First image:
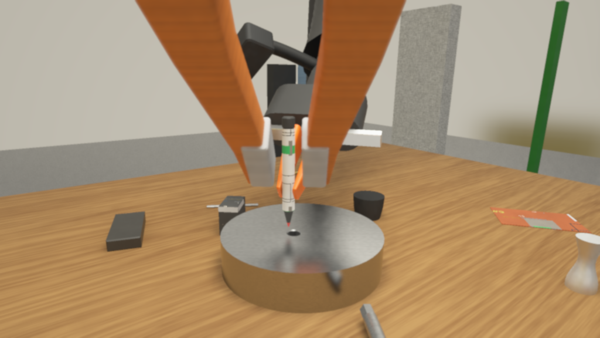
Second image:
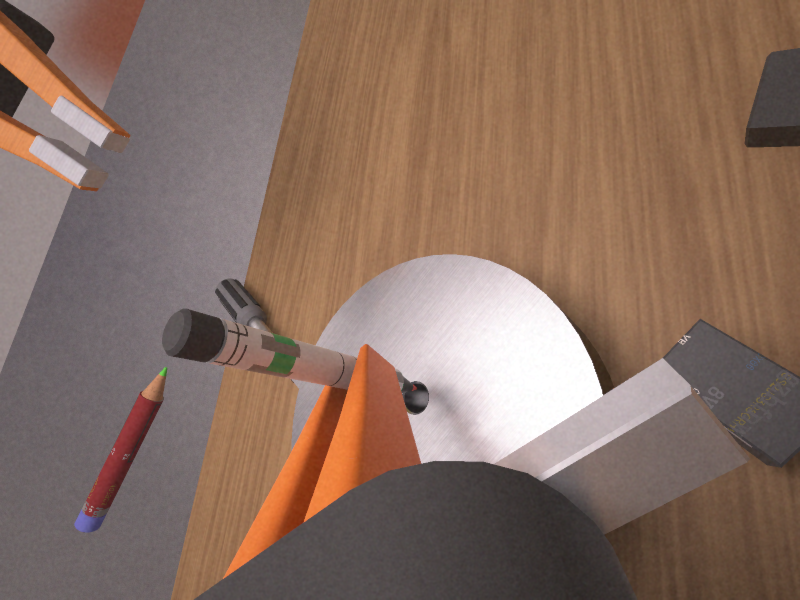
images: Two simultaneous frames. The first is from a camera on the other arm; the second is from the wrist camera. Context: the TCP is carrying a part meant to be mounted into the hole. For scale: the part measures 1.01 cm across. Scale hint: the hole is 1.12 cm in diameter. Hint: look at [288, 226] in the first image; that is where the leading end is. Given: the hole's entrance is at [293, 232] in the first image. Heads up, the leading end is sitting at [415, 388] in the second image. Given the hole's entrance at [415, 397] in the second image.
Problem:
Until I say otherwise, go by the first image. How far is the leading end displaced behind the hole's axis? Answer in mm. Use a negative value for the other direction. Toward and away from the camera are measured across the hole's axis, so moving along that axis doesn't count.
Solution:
1.0
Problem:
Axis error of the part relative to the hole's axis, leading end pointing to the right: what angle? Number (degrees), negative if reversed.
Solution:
0
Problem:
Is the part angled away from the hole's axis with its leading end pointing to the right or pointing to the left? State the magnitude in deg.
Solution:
0°
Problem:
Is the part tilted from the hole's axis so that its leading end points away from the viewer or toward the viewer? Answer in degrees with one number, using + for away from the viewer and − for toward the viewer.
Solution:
0
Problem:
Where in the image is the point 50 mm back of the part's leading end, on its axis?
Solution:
[288, 167]
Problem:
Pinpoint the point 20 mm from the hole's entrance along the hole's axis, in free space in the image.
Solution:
[294, 210]
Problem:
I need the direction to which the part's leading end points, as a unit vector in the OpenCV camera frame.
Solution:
[-0.01, 0.97, 0.25]
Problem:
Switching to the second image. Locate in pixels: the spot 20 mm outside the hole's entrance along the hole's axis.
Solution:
[383, 391]
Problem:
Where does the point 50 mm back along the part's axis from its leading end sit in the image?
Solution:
[318, 365]
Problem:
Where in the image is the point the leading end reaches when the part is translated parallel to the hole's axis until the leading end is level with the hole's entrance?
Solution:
[423, 390]
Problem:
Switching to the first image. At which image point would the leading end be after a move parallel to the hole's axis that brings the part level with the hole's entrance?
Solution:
[288, 232]
